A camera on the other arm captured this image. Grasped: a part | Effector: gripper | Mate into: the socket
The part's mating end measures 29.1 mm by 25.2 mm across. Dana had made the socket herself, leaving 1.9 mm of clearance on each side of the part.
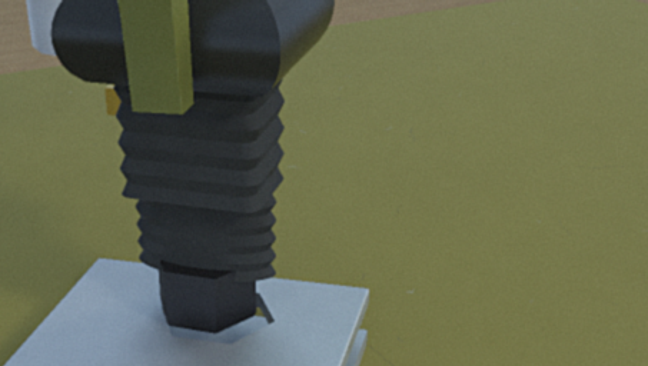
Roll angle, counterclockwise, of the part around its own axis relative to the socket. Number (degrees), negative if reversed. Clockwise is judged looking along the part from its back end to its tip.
-3
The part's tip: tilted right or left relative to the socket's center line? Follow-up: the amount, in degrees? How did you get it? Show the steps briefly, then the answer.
Tip at x=207, y=309
50 mm back along its center line: x=201, y=140
If it were straight, that would be at x=199, y=140
The difference has a component of 2.0 px right
At about 3.9 px/mm, that's 2.0 / 3.9 = 0.5 mm
Its back end leans asin(0.5 / 50) = 1° that way, so its tip points left
Answer: left, 1 degree
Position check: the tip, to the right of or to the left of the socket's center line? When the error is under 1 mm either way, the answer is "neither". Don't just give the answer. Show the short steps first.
Tip at x=207, y=309, socket at x=217, y=313
Gap along the axis ≈ 0.3 mm
Pushed straight in, it lands at x=207, y=309
Its miss has a component of 9.4 px left
Scale that way ≈ 3.55 px/mm
Offset = 9.4 / 3.55 = 2.6 mm
Answer: left
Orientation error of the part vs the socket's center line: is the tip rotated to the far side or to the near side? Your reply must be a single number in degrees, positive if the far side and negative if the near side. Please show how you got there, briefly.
Tip at x=207, y=309
50 mm back along its center line: x=201, y=140
If it were straight, that would be at x=199, y=140
The difference has a component of 0.2 px to the near side
At about 1.38 px/mm, that's 0.2 / 1.38 = 0.1 mm
Its back end leans asin(0.1 / 50) = 0° that way
Answer: 0
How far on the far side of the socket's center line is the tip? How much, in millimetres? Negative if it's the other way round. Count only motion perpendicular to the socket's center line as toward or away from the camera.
2.5
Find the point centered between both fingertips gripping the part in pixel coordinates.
x=200, y=72
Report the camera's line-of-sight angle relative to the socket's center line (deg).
60 degrees
